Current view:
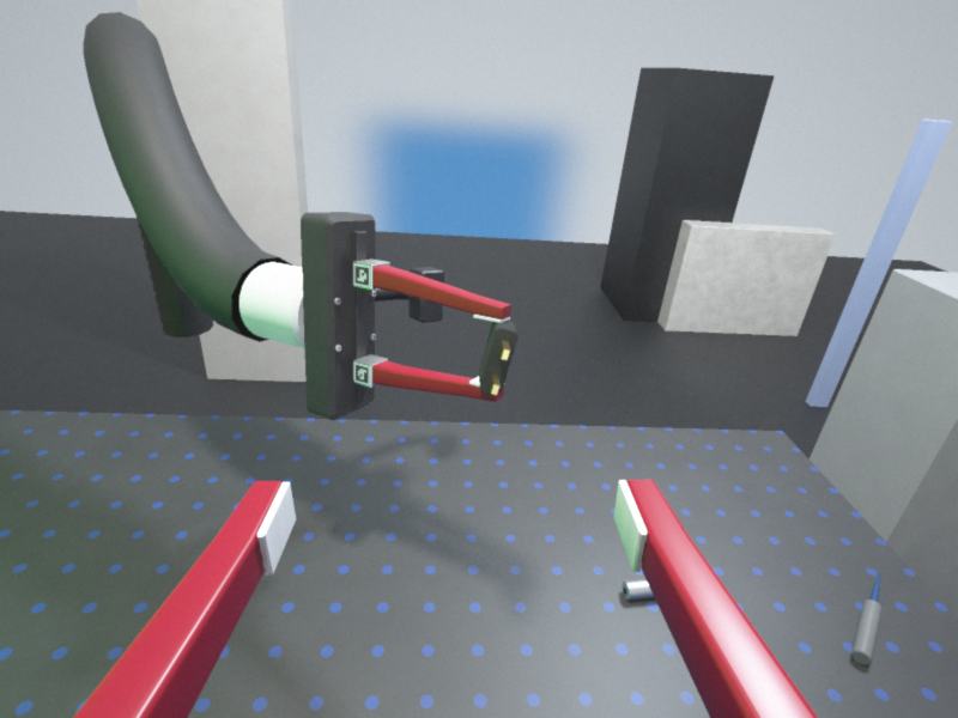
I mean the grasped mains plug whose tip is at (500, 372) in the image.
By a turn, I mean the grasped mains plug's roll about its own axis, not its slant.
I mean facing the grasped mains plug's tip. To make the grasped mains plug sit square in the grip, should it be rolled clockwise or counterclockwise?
Counterclockwise

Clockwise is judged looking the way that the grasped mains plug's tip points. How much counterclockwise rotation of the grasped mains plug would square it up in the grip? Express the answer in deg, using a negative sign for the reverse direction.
-11
